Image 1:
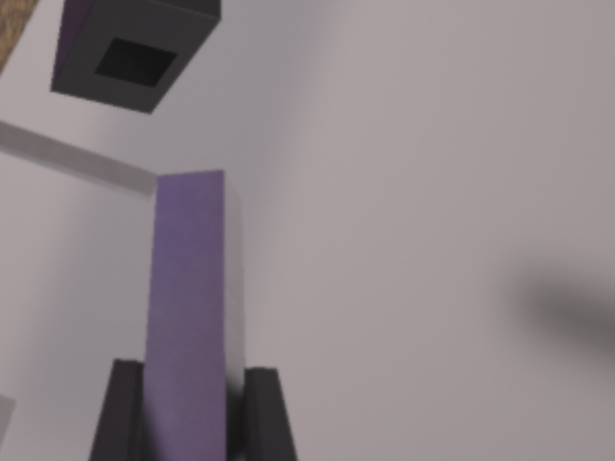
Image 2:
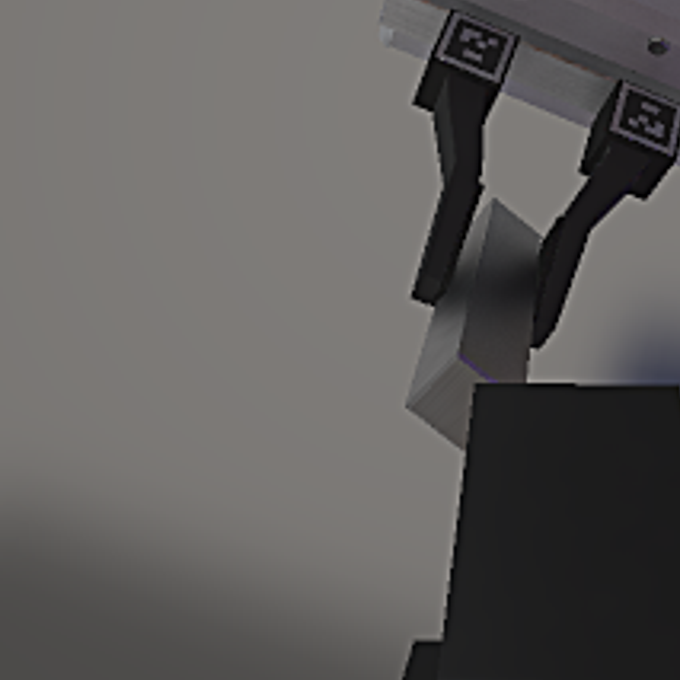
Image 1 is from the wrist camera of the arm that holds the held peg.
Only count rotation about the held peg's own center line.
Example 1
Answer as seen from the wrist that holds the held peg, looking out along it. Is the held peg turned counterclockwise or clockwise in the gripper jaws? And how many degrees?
Counterclockwise, 17 degrees

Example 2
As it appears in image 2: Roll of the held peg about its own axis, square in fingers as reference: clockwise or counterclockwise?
Clockwise

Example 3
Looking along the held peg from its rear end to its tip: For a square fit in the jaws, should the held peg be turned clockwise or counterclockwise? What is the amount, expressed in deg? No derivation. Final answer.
Clockwise, 17 degrees
